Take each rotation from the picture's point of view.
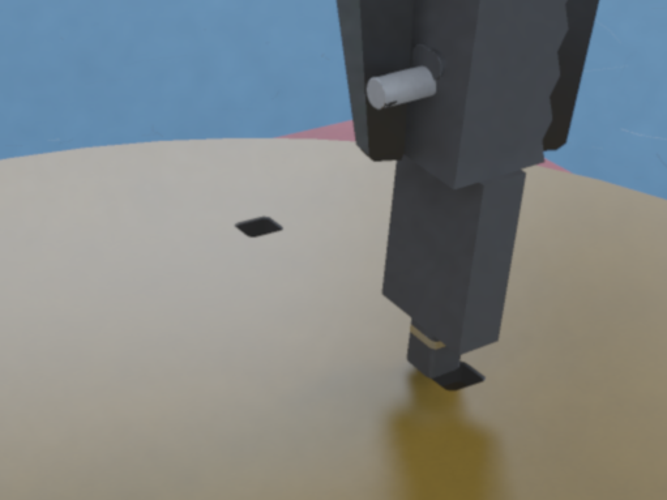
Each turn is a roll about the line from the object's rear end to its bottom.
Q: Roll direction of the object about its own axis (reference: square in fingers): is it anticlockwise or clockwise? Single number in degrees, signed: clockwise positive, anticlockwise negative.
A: -20.6
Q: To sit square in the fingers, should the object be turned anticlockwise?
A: no
